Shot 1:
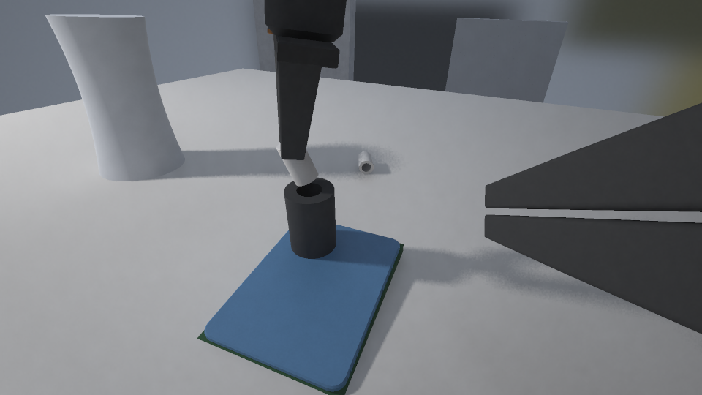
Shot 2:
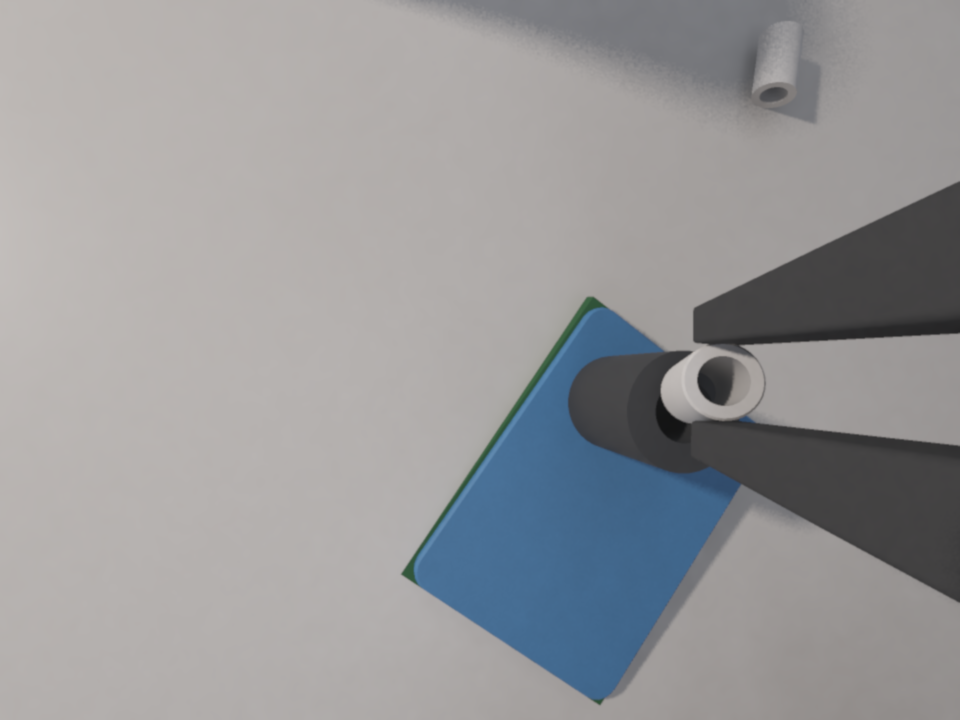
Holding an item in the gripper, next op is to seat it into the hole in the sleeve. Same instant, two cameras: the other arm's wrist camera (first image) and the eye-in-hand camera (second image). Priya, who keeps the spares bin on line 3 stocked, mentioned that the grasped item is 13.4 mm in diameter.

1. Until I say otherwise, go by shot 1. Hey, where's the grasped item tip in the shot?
(307, 178)

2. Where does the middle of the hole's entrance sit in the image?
(309, 189)

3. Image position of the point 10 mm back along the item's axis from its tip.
(298, 163)

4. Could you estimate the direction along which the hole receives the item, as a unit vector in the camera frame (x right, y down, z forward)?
[0.00, 0.83, 0.56]

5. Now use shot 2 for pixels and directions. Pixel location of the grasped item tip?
(694, 391)

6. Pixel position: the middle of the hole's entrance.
(684, 411)

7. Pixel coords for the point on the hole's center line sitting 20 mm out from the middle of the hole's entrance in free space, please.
(746, 419)

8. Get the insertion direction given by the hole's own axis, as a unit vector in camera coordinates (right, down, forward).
[-0.17, 0.03, 0.99]

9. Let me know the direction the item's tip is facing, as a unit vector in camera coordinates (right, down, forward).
[0.18, 0.14, 0.97]

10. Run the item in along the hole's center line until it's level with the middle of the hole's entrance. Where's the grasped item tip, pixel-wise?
(683, 391)

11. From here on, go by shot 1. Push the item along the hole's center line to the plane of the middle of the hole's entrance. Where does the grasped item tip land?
(307, 185)

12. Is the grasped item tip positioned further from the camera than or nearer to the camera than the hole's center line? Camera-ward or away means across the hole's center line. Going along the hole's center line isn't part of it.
Further

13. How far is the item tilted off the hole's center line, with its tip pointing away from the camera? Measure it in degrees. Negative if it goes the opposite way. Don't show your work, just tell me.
-5

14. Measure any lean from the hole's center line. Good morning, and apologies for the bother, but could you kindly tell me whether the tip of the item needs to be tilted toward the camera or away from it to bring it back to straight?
Away

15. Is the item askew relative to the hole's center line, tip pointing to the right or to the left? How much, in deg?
Right, 21 degrees

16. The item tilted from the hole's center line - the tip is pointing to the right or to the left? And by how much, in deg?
Right, 21 degrees

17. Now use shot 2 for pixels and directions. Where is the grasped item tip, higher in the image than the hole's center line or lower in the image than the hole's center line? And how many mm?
Higher, 4.5 mm
